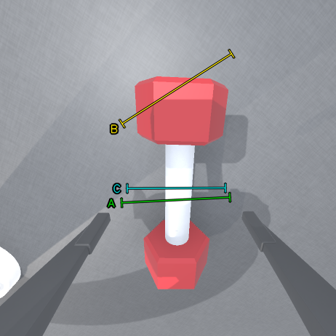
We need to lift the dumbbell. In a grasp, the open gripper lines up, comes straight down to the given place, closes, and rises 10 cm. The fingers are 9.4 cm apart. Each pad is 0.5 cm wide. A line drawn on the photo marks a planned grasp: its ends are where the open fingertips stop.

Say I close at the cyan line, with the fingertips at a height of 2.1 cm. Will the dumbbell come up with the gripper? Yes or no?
Yes
